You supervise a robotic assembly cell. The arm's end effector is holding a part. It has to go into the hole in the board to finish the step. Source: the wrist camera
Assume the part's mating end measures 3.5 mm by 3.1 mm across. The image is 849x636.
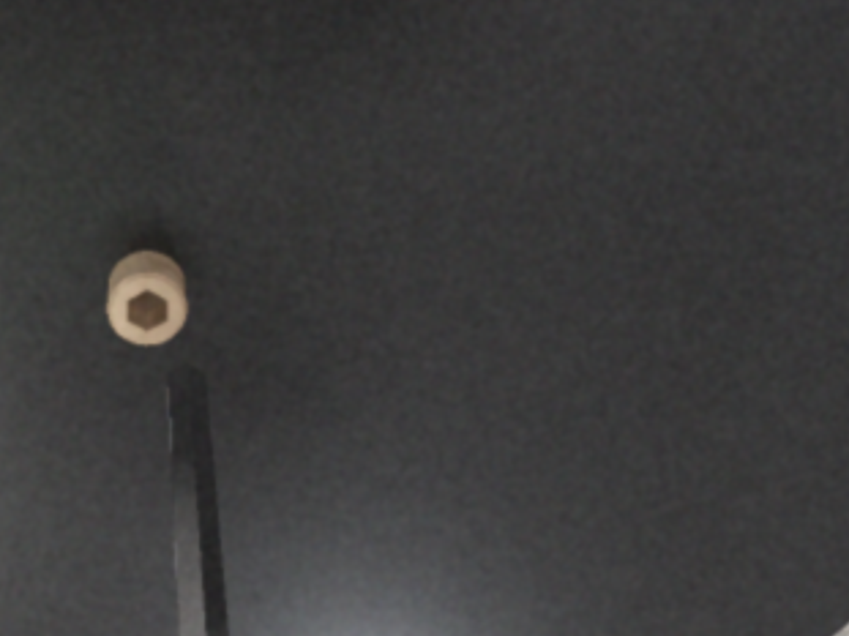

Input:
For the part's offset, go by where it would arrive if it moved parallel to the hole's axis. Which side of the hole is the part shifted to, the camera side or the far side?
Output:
The camera side, 2.2 mm.
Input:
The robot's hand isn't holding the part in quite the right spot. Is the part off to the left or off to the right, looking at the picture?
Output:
It's off to the right.
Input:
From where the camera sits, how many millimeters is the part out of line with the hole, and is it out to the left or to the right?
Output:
3.1 mm, to the right
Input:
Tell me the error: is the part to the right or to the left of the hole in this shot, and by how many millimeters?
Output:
To the right, 3.1 millimeters
